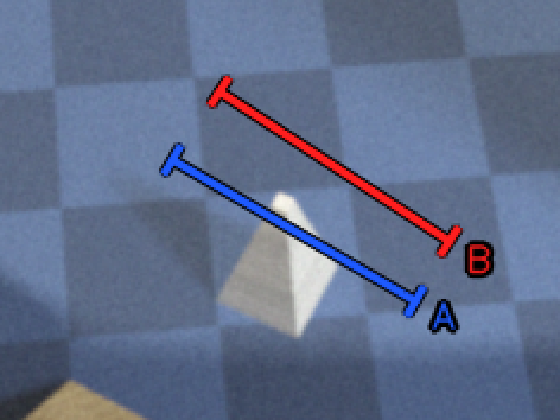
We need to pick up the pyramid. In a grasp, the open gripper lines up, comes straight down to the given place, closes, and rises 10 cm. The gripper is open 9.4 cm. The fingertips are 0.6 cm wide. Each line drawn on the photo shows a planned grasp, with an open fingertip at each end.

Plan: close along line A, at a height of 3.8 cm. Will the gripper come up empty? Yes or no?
No
